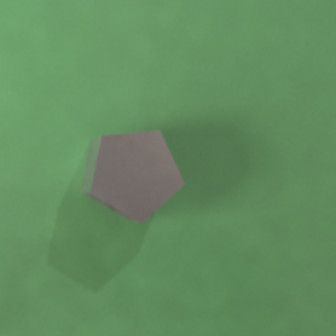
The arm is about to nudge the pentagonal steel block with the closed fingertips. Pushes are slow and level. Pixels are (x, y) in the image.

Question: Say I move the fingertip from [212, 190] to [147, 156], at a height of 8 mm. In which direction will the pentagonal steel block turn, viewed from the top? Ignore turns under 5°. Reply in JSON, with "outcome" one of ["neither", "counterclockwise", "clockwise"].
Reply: {"outcome": "counterclockwise"}
